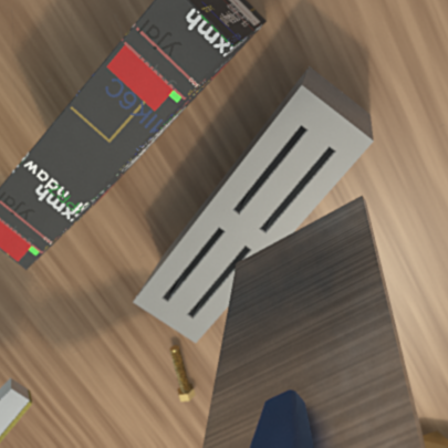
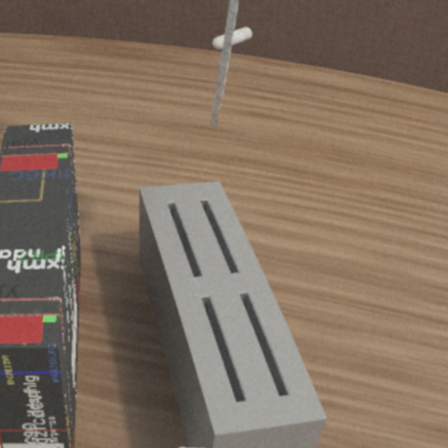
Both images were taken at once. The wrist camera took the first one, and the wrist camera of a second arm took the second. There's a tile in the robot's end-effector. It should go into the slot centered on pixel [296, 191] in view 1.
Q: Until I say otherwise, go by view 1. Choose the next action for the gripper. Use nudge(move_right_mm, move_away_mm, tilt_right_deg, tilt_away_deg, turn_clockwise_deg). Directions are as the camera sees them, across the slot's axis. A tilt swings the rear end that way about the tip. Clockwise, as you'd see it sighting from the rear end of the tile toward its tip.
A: nudge(-4.4, 10.4, -6, -2, -21)
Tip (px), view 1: [299, 232]
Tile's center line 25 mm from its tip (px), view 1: [299, 276]
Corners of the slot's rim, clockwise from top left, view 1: [329, 146], [335, 151], [265, 232], [259, 228]
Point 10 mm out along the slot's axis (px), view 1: [293, 200]
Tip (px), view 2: [218, 99]
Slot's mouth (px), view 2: [218, 233]
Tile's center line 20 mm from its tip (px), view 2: [226, 51]
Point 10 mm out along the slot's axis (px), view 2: [220, 213]
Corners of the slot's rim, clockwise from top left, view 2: [199, 199], [206, 199], [238, 272], [230, 272]
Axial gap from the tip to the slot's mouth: 55.6 mm
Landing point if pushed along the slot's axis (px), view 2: [210, 217]
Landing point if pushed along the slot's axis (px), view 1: [310, 171]

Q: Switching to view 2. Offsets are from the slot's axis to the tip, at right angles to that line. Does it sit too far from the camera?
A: Yes.

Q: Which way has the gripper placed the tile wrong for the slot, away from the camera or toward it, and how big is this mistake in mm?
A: Away from the camera, 10.5 mm.
